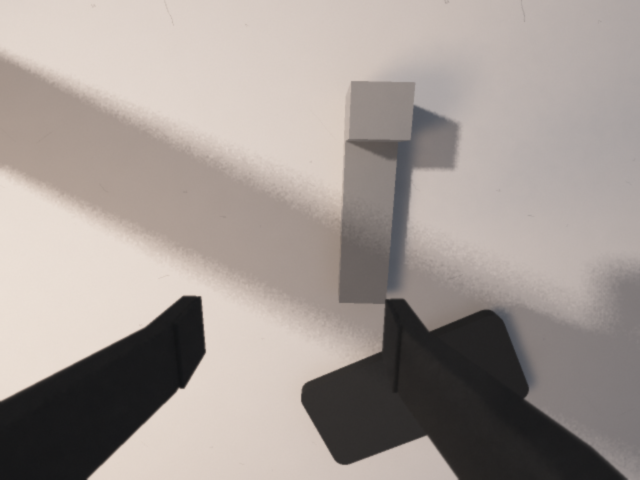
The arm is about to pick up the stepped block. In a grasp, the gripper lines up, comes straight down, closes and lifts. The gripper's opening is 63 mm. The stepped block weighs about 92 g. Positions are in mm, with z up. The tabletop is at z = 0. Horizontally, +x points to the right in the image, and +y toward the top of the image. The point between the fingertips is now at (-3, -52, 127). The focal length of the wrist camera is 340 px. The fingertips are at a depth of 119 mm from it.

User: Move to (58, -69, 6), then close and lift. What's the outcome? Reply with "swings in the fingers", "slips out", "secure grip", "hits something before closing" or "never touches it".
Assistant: hits something before closing

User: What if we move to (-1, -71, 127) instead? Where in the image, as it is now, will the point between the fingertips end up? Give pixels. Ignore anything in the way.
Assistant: (298, 373)

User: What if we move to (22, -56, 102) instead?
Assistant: (355, 305)

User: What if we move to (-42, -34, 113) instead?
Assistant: (193, 265)

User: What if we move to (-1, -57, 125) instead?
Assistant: (298, 337)
